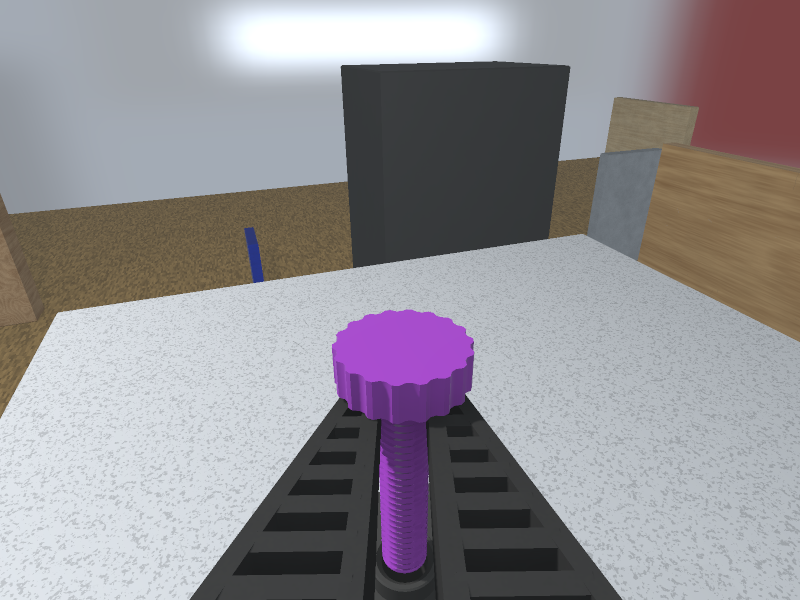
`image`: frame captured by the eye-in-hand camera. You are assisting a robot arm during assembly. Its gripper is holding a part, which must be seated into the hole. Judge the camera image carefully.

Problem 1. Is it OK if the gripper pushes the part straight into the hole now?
Yes. It's lined up and straight, so slide it straight in.
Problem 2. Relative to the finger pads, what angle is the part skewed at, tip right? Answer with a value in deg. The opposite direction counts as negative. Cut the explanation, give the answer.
-1
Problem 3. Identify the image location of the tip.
(404, 553)
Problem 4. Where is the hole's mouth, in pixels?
(404, 556)
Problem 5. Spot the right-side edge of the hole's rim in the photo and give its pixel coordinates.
(427, 556)
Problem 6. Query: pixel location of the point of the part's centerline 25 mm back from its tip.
(404, 484)
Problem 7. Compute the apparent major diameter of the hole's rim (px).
46
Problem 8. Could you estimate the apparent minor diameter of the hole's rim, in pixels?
42
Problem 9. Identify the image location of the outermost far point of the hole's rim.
(404, 536)
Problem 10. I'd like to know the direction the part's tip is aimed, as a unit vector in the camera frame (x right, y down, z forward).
[0.01, 0.89, 0.45]
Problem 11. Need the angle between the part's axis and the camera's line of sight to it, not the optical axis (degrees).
36
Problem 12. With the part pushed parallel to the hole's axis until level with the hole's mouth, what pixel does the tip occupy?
(404, 556)
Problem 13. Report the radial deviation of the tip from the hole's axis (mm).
0.1
